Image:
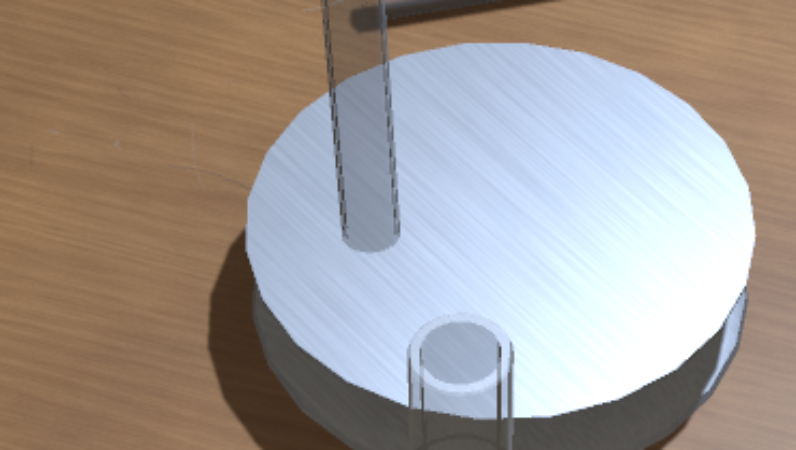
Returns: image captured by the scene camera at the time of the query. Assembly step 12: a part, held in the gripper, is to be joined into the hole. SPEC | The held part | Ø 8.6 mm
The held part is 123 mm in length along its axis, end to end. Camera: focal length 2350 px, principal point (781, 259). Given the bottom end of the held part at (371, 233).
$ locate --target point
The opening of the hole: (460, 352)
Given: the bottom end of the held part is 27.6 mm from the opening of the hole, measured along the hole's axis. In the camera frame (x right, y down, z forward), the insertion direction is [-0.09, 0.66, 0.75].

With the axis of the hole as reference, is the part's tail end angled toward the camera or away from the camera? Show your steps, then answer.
If it were straight, the part would be seen about 42° from end-on
It's seen about 49° from end-on
Its tail end leans 49 - 42 = 7° away from the camera, so its tip points toward the camera
=> Away
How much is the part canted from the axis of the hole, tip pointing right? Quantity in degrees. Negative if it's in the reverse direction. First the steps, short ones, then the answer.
Tip at (371, 233)
30 mm back along its center line: (358, 74)
If it were straight, that would be at (363, 91)
The difference has a component of 4.8 px left
At about 7.2 px/mm, that's 4.8 / 7.2 = 0.7 mm
Its tail end leans asin(0.7 / 30) = 1° that way, so its tip points right
=> 1
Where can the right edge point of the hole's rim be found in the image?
(501, 351)
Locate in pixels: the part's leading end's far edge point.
(371, 214)
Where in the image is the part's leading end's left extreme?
(342, 234)
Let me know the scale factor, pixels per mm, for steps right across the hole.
6.3
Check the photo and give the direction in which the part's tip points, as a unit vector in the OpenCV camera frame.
[-0.06, 0.74, 0.67]
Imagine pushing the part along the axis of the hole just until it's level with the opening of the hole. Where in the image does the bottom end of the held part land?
(377, 349)
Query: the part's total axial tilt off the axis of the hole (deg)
7
